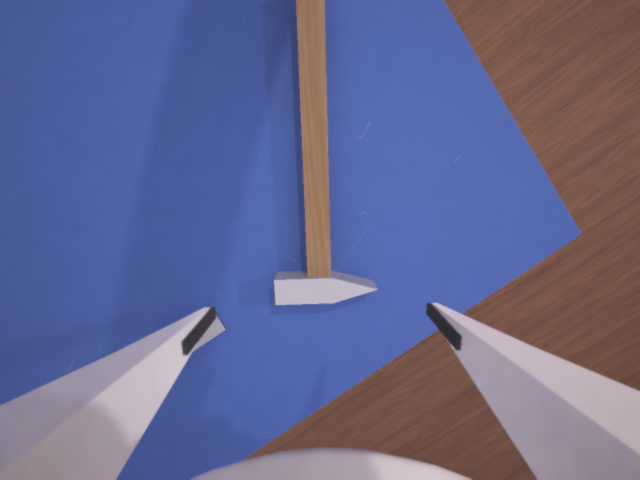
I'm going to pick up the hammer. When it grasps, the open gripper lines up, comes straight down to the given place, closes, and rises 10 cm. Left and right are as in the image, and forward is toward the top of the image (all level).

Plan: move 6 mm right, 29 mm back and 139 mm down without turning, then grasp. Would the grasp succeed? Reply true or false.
true
